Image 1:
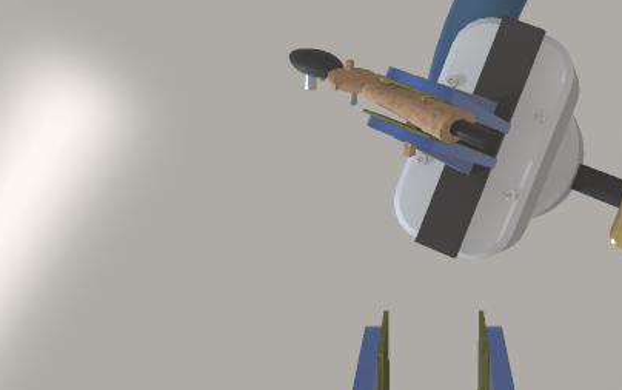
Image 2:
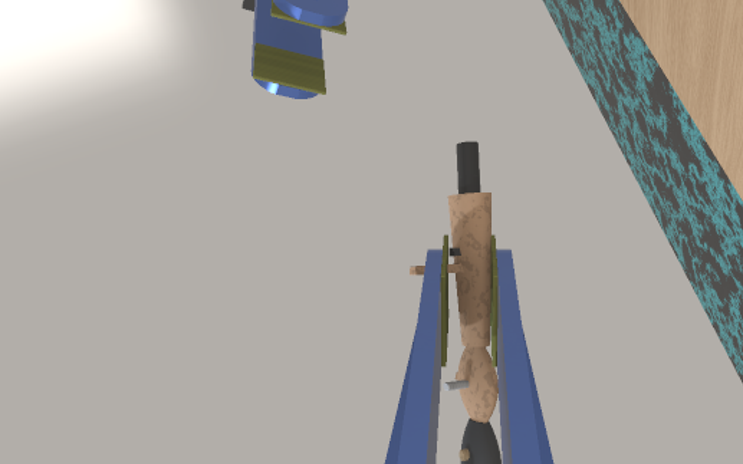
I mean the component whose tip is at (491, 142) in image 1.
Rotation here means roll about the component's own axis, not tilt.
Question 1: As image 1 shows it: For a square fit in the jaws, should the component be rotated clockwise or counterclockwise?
Clockwise
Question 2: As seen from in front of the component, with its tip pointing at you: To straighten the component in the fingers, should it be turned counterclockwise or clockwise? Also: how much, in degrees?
27.7 deg clockwise
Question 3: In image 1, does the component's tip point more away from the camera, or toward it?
Toward
